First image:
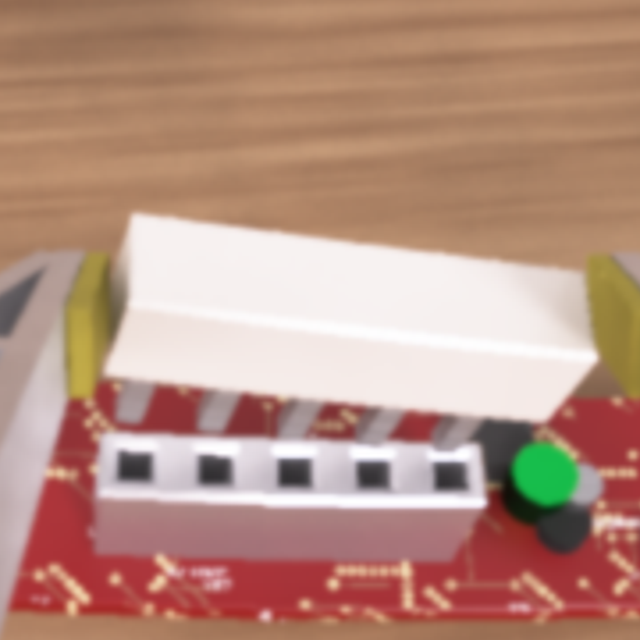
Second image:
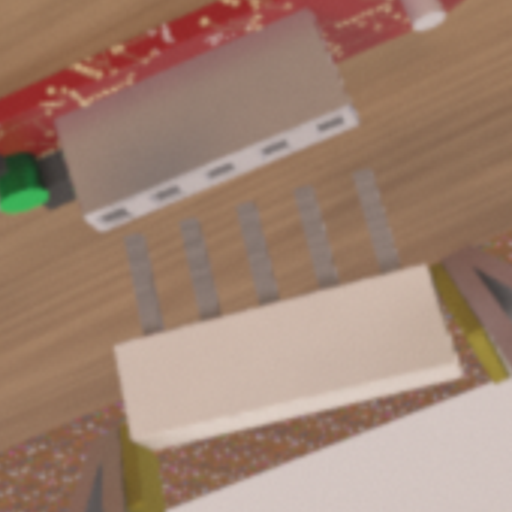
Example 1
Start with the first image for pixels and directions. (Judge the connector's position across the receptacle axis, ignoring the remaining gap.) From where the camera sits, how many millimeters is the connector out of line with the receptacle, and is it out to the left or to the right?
1.9 mm, to the left
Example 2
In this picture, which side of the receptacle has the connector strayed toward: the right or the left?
It has strayed toward the left.
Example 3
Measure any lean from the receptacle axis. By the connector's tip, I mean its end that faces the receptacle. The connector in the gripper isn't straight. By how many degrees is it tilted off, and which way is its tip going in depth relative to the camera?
2°, tip toward the camera
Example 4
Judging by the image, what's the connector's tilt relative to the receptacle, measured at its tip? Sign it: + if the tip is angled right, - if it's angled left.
-6°
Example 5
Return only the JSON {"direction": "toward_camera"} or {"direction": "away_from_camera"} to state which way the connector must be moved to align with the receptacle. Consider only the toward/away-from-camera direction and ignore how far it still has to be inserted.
{"direction": "toward_camera"}
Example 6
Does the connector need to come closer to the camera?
Yes.
